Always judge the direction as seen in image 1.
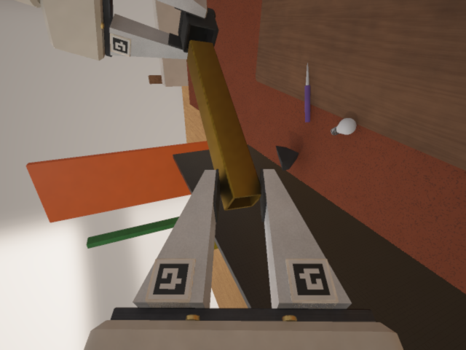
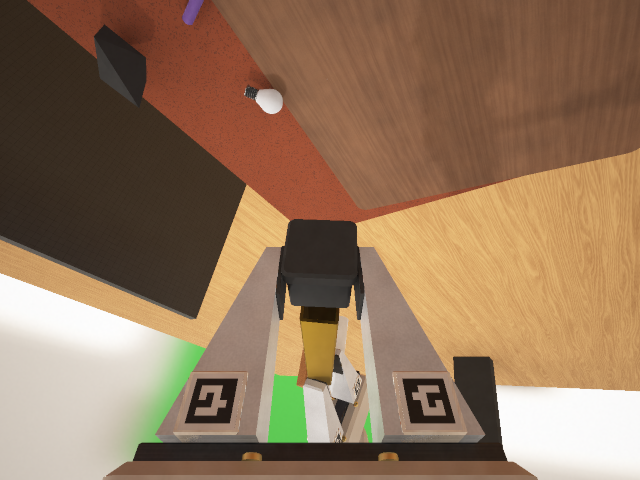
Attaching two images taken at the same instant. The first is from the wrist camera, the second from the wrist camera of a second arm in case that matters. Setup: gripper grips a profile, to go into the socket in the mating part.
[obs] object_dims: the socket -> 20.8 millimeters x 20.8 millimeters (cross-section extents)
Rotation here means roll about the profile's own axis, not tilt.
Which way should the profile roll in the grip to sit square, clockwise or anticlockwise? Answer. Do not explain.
Anticlockwise
